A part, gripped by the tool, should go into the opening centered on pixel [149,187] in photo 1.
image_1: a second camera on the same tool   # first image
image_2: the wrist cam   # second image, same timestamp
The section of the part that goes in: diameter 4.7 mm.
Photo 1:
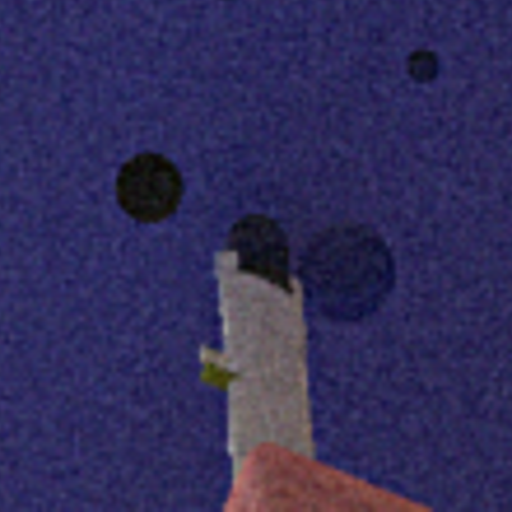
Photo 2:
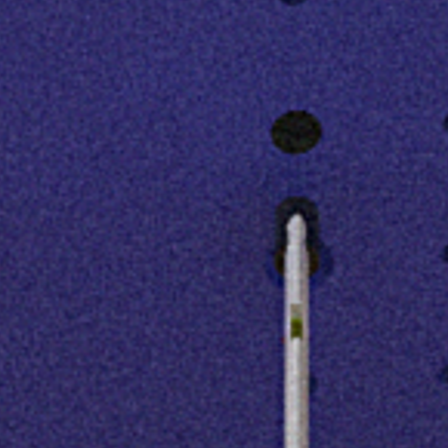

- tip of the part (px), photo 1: x=256, y=243
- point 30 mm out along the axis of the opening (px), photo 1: x=146, y=350
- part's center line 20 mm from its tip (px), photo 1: x=267, y=378
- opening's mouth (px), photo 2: x=296, y=132
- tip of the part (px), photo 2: x=296, y=213
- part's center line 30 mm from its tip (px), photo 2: x=296, y=418
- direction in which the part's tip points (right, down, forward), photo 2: [0.00, -0.44, 0.90]
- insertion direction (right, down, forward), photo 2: [-0.08, -0.41, 0.91]
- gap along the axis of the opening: 1.4 mm
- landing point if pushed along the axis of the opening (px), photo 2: x=295, y=205
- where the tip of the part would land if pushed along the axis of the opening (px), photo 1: x=255, y=236

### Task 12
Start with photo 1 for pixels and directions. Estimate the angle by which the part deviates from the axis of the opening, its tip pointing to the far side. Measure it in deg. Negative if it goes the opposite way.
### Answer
-4.9

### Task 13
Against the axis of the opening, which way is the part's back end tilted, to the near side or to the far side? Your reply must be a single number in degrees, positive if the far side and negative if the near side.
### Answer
4.9

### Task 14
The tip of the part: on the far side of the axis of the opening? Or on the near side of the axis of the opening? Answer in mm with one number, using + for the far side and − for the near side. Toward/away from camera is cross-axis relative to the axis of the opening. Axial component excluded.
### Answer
3.9

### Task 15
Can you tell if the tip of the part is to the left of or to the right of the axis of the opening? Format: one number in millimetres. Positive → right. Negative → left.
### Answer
8.1

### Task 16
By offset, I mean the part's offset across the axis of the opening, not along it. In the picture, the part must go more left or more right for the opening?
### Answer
More left

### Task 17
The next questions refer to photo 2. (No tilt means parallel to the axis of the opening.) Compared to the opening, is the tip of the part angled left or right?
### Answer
Right.

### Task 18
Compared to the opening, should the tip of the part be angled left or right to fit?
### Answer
Left.
